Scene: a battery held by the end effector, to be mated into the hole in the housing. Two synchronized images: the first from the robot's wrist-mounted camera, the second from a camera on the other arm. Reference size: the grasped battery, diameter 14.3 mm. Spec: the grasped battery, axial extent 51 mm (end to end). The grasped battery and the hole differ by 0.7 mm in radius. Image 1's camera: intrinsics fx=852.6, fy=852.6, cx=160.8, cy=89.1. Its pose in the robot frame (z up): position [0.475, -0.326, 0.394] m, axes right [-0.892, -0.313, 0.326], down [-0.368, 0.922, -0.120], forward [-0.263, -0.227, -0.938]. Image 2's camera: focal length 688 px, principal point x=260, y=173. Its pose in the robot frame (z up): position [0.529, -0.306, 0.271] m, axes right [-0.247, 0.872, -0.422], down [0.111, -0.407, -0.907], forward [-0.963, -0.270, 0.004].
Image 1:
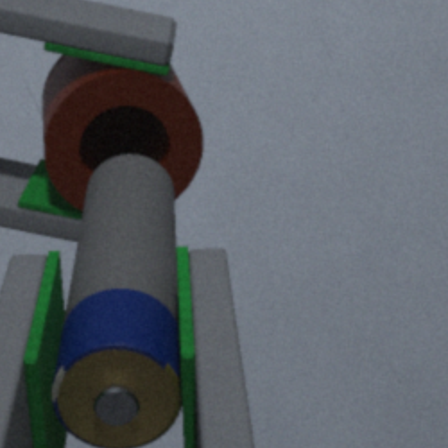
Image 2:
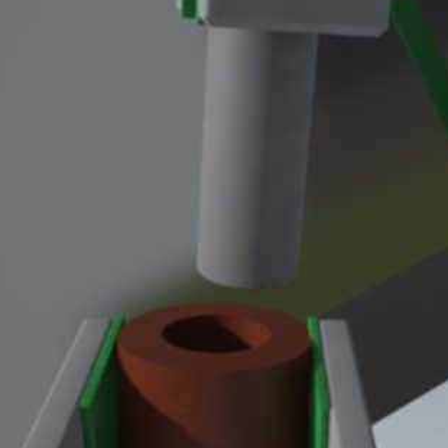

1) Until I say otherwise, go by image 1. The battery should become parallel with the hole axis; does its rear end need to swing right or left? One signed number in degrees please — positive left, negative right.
-8

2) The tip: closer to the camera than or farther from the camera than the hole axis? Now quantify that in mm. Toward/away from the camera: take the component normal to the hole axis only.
4.1 mm farther

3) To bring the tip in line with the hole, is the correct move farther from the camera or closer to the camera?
Closer
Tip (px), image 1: x=130, y=193
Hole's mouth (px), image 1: x=124, y=148
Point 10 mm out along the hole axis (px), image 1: x=131, y=172
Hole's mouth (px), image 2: x=216, y=332
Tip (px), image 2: x=246, y=270
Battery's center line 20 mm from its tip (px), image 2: x=256, y=133
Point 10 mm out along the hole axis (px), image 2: x=217, y=264
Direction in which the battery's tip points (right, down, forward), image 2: [-0.07, 0.96, 0.25]
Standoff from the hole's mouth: 9.1 mm
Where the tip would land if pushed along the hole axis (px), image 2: x=245, y=331
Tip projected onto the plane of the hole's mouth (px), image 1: x=124, y=170

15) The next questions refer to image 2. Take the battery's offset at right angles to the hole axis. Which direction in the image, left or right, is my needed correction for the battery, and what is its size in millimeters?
Left, 4.2 mm

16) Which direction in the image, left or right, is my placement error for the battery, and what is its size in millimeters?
Right, 4.2 mm
